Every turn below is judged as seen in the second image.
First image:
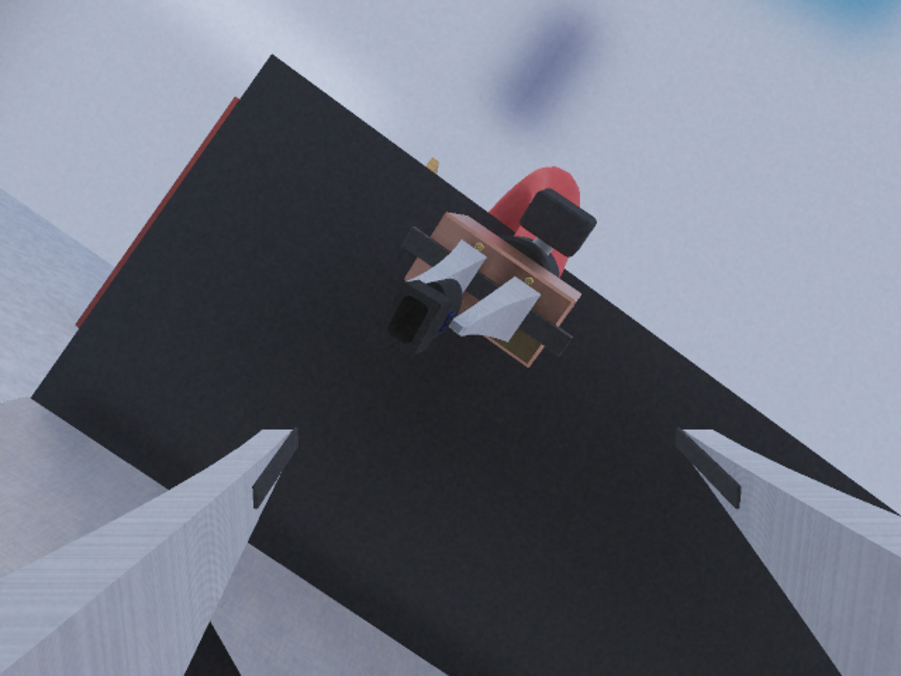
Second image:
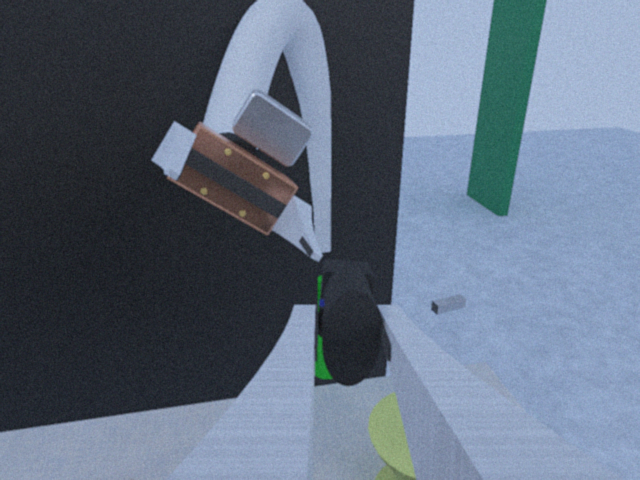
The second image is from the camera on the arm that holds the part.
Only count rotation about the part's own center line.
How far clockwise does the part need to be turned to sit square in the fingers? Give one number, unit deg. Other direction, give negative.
-4
